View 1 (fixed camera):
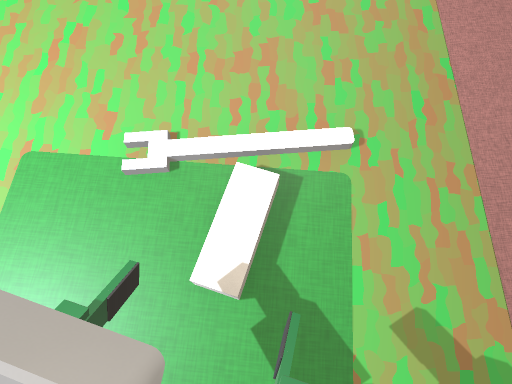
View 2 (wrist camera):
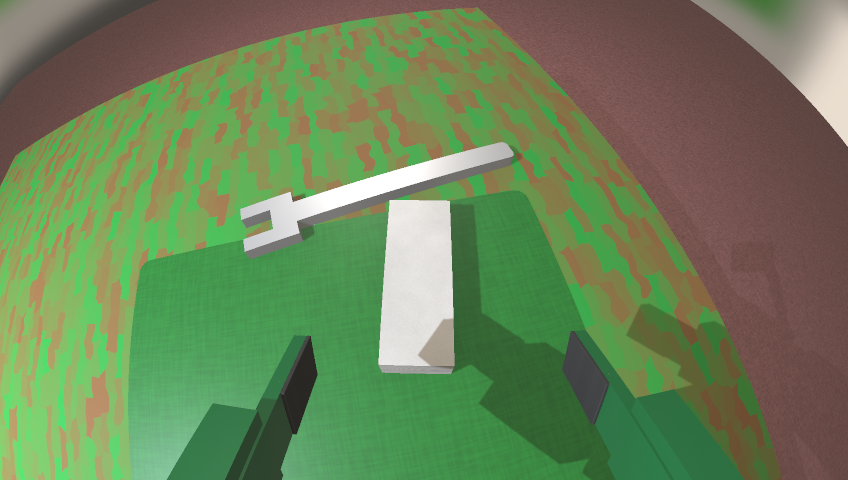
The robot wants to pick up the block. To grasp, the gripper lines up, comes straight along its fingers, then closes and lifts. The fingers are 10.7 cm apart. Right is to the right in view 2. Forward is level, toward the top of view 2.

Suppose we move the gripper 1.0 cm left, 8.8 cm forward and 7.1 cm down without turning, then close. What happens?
It's held firmly, and lifts cleanly.
